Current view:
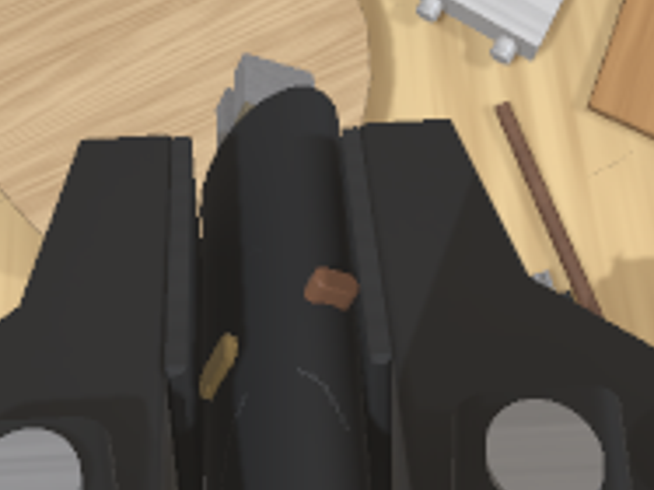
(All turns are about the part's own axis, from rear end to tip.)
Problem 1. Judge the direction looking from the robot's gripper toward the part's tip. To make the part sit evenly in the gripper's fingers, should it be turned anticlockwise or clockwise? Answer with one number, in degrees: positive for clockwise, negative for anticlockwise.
-25

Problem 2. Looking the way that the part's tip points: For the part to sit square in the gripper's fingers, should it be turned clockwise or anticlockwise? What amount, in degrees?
25° anticlockwise
